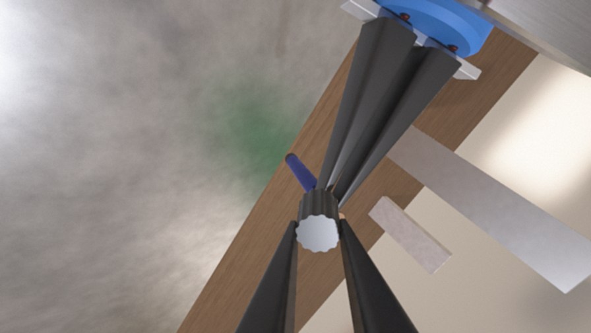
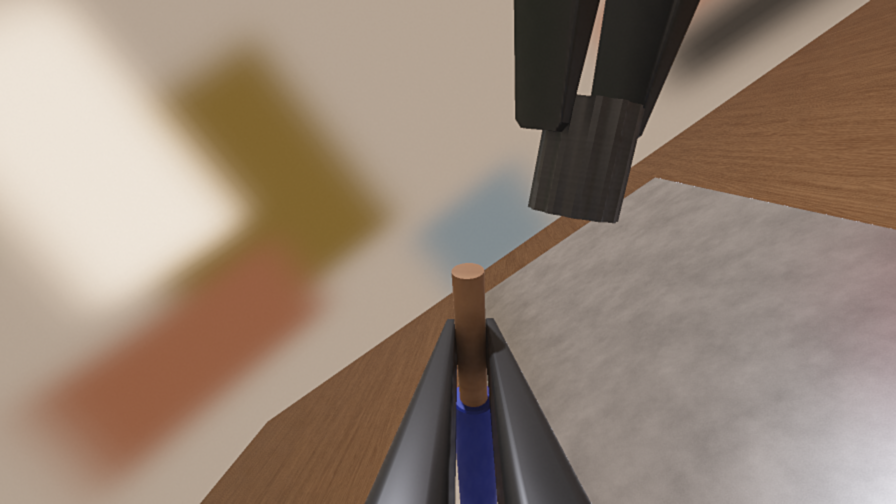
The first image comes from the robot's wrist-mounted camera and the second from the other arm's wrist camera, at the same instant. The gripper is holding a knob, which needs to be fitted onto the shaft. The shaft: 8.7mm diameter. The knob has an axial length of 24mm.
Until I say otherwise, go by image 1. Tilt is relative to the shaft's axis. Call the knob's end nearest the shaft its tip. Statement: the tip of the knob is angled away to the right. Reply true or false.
true
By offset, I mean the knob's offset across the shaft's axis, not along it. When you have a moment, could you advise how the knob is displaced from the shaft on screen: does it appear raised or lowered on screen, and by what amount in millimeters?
Raised, 18 mm
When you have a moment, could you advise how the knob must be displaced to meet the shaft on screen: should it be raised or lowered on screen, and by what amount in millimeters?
Lowered, 18 mm
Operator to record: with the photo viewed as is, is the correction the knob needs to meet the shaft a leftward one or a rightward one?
Rightward
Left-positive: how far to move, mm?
-18 mm
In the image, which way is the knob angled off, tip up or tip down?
Tip up
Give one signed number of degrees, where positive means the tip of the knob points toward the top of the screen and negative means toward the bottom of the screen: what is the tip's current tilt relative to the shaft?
8
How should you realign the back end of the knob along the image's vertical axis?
Tilt it up
